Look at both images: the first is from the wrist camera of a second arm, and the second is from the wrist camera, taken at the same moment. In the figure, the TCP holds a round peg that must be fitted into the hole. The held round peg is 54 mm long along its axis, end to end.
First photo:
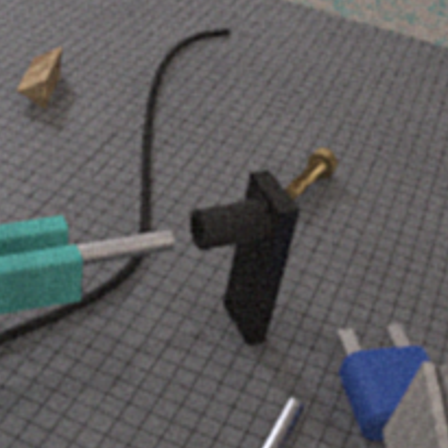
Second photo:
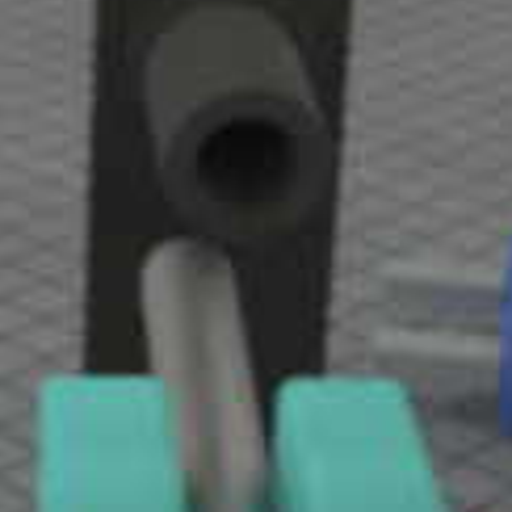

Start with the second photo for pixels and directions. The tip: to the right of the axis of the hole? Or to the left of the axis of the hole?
Left

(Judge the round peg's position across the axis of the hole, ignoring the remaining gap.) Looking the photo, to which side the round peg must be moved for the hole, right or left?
Right

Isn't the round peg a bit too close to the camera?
No

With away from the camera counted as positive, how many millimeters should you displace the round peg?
-6 mm
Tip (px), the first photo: (170, 239)
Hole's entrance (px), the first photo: (197, 230)
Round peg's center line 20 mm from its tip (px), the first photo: (118, 248)
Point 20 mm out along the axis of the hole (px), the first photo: (145, 239)
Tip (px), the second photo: (187, 279)
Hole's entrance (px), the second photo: (247, 167)
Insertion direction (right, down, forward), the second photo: [0.02, -0.33, 0.94]
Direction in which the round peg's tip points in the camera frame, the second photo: [0.03, -0.33, 0.94]
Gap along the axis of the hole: 8 mm
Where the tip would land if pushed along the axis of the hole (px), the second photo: (181, 244)
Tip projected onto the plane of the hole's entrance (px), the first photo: (189, 236)
